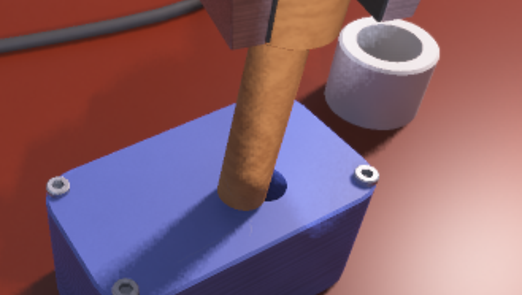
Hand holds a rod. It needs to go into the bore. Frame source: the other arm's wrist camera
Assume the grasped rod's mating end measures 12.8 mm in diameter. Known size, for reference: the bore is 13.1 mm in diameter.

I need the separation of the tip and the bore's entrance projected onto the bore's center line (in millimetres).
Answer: 1.9 mm
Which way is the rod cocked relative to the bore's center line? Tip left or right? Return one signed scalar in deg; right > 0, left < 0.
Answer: -3.1
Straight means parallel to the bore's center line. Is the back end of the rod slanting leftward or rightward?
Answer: It slants rightward.
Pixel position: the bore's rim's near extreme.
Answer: [259, 200]
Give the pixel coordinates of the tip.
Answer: [241, 192]
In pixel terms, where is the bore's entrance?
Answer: [262, 183]
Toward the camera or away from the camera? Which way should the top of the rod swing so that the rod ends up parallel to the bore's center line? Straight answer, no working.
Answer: Toward
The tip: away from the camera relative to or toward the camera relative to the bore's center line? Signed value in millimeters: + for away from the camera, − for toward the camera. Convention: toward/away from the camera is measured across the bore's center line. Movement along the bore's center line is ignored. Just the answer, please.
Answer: -6.5
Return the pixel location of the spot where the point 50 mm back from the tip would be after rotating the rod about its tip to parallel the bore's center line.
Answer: [267, 41]
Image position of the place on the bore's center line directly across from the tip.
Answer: [263, 178]
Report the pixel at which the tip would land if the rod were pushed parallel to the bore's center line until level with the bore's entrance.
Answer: [240, 196]
